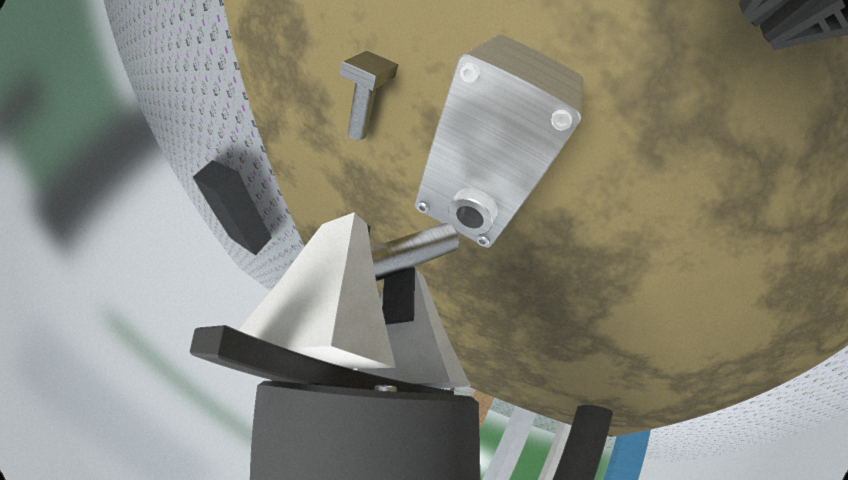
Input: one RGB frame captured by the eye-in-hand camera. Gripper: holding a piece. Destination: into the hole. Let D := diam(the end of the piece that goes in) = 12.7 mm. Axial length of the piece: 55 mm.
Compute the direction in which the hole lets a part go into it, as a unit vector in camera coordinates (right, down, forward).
[0.45, -0.70, 0.56]
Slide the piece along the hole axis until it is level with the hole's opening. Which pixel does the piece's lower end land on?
[461, 220]
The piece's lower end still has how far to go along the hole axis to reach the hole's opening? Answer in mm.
9.8 mm
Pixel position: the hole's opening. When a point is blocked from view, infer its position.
[469, 217]
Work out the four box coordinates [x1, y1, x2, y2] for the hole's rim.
[456, 205, 483, 228]
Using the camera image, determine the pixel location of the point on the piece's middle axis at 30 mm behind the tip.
[391, 258]
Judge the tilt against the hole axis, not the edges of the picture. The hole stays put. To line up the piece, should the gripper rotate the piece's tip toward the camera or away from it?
Rotate the tip 5° toward the camera.
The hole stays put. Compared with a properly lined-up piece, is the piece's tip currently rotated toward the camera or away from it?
The tip is rotated 5° away from the camera.
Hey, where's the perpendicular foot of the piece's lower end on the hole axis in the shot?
[461, 232]
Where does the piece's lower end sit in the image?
[452, 235]
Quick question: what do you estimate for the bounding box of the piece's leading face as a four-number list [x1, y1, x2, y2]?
[446, 226, 459, 245]
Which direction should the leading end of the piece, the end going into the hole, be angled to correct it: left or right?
left
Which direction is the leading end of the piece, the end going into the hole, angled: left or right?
right
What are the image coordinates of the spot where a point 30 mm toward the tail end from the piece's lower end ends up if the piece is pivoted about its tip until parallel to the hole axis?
[420, 291]
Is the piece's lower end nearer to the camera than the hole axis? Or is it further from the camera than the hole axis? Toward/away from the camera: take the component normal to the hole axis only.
further
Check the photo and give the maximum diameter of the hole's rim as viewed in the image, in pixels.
29 px
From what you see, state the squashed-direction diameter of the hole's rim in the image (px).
20 px
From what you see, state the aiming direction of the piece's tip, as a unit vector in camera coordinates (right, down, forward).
[0.83, -0.29, 0.48]
